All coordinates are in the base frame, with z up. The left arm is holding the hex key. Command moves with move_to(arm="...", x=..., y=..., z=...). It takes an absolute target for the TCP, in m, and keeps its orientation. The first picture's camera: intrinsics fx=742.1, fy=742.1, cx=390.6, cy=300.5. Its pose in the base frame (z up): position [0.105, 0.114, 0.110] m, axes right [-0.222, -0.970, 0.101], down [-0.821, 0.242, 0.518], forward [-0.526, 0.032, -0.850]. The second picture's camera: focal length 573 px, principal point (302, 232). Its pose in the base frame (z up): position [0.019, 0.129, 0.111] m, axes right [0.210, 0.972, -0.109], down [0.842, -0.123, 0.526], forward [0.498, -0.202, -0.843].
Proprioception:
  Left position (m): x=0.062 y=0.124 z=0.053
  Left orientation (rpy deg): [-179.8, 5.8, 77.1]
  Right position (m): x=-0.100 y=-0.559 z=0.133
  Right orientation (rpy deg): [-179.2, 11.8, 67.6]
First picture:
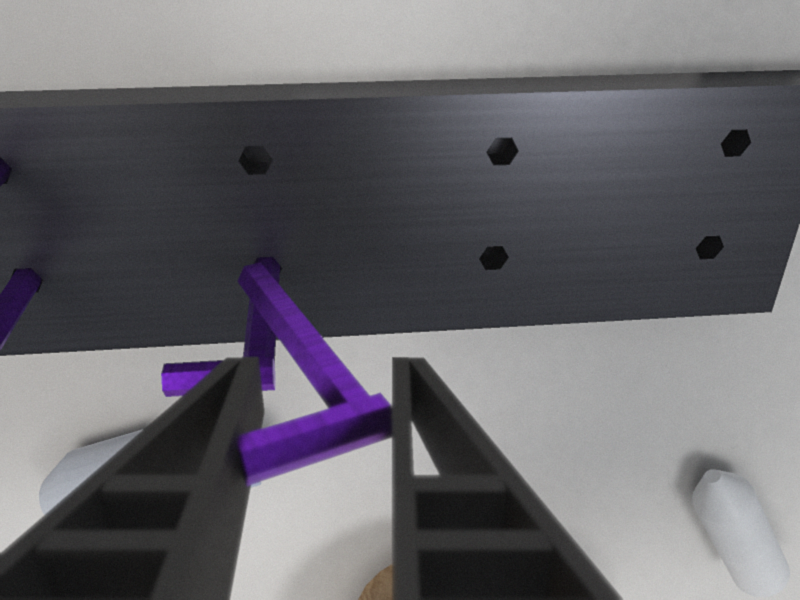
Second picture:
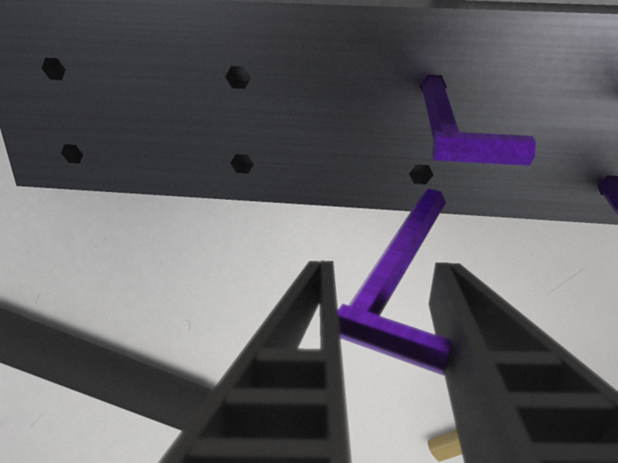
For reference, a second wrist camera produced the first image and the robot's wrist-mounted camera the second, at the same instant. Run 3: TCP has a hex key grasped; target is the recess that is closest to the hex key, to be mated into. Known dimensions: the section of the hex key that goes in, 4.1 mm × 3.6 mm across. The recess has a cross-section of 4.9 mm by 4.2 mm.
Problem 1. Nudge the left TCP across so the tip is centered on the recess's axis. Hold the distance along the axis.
move_to(arm="left", x=0.068, y=0.123, z=0.053)

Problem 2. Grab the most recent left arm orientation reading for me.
[-179.8, 5.8, 77.1]
